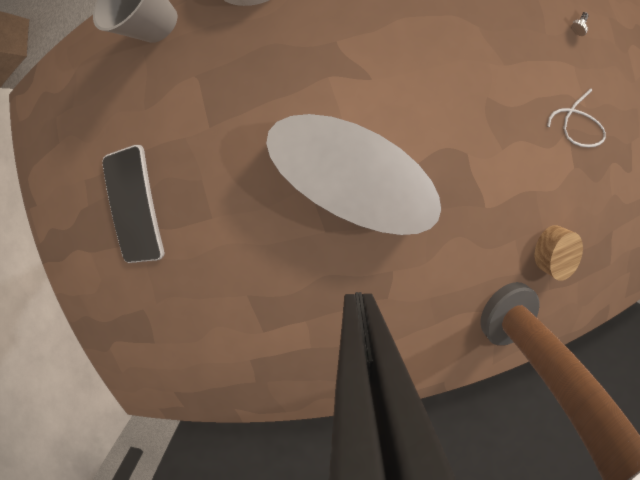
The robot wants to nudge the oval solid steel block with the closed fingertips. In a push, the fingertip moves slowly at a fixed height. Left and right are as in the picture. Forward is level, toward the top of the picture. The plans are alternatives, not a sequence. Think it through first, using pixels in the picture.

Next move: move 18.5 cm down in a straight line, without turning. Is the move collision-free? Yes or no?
Path of the gripper's tip: (357, 302) to (339, 208)
Height above the table: 20.1 cm to 1.7 cm
After 16.1 cm, a finger hits the oval solid steel block at (342, 218).
Answer: No

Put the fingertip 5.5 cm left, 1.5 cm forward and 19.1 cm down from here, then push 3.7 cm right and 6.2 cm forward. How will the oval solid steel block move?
Center of mass: (355, 173)
Path: (283, 192) to (320, 129)
Looking along the push, its line passes 5.0 cm left of the center of mass.
Pushing on the left turns it clockwise.
Answer: It slides, and turns clockwise by about 35° (seen from above).

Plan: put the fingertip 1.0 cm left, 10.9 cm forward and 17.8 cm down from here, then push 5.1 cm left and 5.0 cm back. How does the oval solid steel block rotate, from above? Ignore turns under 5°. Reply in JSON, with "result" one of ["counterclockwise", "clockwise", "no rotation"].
Center of mass: (355, 173)
Path: (329, 95) to (274, 148)
Looking along the push, its line passes 7.0 cm right of the center of mass.
Pushing on the right turns it counterclockwise.
Answer: {"result": "counterclockwise"}
